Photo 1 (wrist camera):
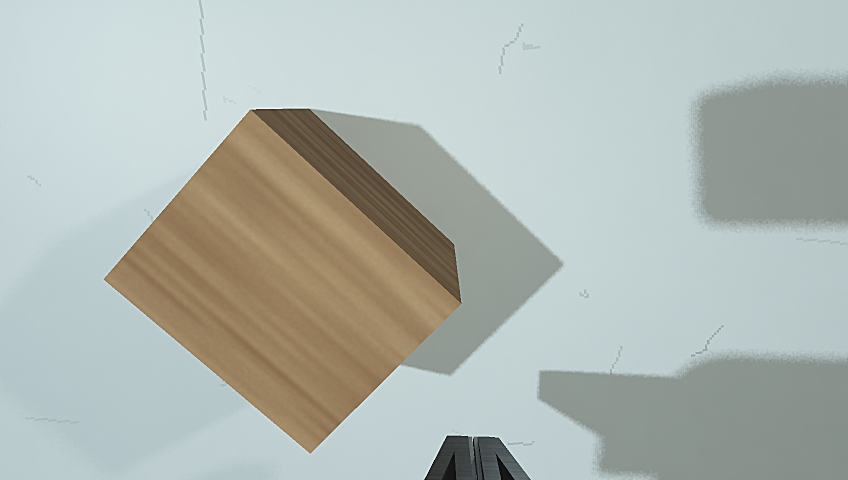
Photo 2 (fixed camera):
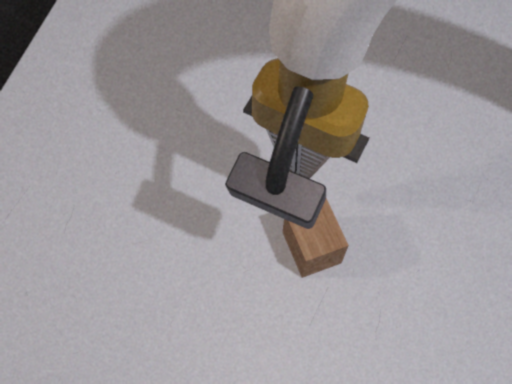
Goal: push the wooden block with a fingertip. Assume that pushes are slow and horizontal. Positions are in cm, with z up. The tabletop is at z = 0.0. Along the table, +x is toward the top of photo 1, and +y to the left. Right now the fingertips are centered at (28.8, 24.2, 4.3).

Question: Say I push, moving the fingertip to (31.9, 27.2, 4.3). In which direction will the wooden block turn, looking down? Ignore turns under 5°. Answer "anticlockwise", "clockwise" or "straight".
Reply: straight
